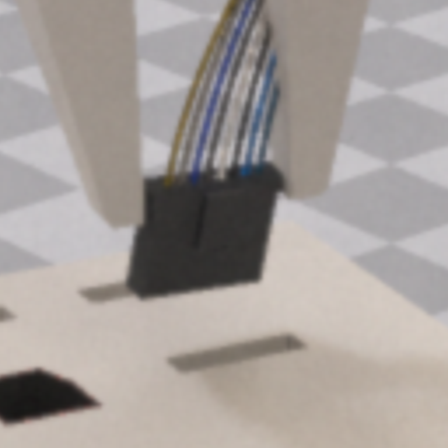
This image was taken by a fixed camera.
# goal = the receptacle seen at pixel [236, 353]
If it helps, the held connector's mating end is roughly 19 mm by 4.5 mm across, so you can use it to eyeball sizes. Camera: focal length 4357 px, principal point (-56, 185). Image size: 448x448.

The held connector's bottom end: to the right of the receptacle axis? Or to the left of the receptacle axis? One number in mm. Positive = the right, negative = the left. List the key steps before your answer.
Leading end at (193, 284), receptacle at (236, 353)
Gap along the axis ≈ 6.9 mm
Pushed straight in, it lands at (191, 331)
Its miss has a component of 45.8 px to the left
Scale that way ≈ 7.52 px/mm
Offset = 45.8 / 7.52 = 6.1 mm
So: -6.1

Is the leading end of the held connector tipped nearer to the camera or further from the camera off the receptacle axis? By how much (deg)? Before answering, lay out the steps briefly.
Leading end at (193, 284)
10 mm back along its center line: (205, 219)
If it were straight, that would be at (195, 215)
The difference has a component of 3.1 px nearer to the camera
At about 2.93 px/mm, that's 3.1 / 2.93 = 1.1 mm
Its top leans asin(1.1 / 10) = 6° that way, so its leading end points further from the camera
So: further, 6°

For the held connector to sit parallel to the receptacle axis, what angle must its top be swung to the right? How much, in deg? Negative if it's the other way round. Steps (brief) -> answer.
Leading end at (193, 284)
10 mm back along its center line: (205, 219)
If it were straight, that would be at (195, 215)
The difference has a component of 9.8 px to the right
At about 7.56 px/mm, that's 9.8 / 7.56 = 1.3 mm
Its top leans asin(1.3 / 10) = 7° that way, so its leading end points to the left
So: -7

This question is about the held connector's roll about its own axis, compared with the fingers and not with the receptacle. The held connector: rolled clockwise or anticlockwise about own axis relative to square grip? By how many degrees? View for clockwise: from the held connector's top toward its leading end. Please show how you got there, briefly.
Across its leading end, its midline runs from (131, 293) to (253, 275)
Square in the fingers, that would run from (125, 285) to (259, 282)
So it's rolled about 12° anticlockwise
So: anticlockwise, 12°

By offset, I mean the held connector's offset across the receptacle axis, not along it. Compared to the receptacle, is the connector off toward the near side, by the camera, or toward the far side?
Toward the far side, 6.5 mm.

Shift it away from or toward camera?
Toward
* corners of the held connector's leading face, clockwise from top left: (123, 285), (245, 266), (262, 283), (139, 302)
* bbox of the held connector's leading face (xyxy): [123, 266, 262, 302]
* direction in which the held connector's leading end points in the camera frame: [-0.13, 0.86, 0.48]
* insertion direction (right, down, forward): [-0.01, 0.92, 0.38]
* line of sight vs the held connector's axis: 60°
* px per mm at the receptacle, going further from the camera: 3.1
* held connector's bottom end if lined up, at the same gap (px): (238, 305)
